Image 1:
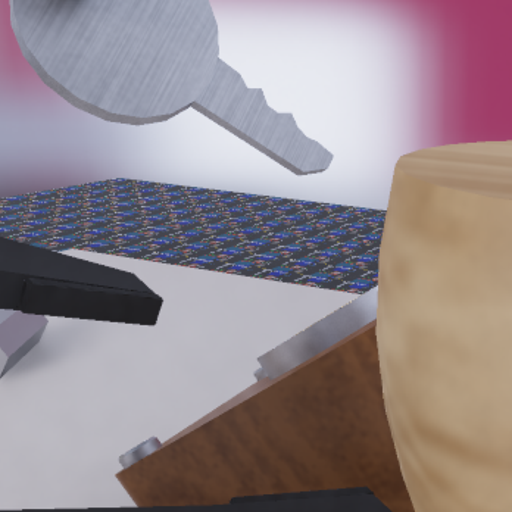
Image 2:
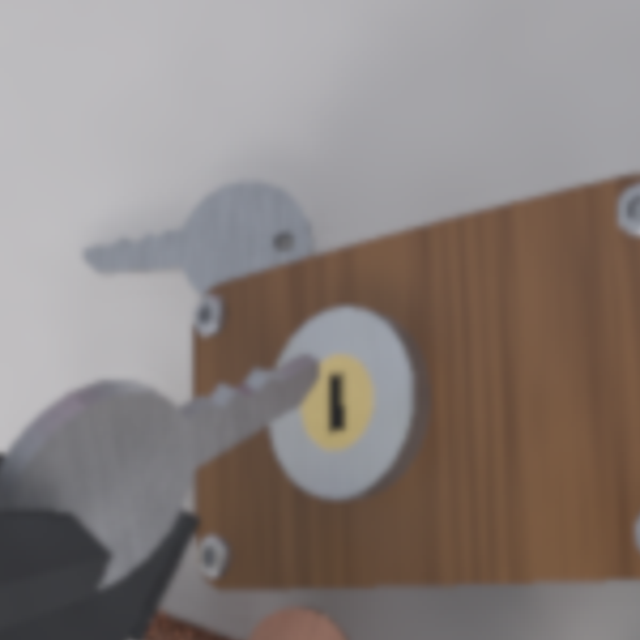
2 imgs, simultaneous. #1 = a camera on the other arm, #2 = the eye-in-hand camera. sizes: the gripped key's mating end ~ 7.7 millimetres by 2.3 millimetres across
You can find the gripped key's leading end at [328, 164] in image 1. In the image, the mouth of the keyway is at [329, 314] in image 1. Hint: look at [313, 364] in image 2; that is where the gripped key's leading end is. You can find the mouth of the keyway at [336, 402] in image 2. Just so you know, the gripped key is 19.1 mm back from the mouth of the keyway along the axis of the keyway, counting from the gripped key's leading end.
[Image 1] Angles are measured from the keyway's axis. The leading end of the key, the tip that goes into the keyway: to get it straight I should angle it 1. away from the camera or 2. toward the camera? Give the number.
2
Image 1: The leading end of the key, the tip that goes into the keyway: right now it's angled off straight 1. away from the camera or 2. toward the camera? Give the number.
1
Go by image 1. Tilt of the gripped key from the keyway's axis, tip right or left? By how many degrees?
right, 26.7 deg
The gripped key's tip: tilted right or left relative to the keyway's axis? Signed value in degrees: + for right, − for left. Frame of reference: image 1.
26.7
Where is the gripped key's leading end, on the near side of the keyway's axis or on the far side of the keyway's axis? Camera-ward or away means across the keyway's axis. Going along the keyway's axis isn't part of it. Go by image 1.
near side
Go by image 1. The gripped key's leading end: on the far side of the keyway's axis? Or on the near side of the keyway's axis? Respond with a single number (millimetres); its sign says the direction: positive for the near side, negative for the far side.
5.8
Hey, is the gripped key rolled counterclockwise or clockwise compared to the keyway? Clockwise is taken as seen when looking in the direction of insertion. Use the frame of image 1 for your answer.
clockwise
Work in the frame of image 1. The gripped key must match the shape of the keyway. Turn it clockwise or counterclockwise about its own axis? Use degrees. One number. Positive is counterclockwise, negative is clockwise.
35.2
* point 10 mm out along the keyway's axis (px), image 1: [295, 259]
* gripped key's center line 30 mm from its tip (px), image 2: [110, 482]
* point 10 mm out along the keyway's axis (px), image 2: [287, 394]
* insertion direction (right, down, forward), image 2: [0.63, 0.00, 0.77]
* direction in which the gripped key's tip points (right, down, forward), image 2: [0.70, -0.50, 0.51]
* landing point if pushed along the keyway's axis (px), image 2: [411, 382]
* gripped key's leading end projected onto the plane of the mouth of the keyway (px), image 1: [395, 274]
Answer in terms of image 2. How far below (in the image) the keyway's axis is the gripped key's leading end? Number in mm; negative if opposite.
-4.3
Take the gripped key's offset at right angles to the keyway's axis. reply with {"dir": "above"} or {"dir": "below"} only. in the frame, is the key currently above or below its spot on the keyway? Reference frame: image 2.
{"dir": "above"}
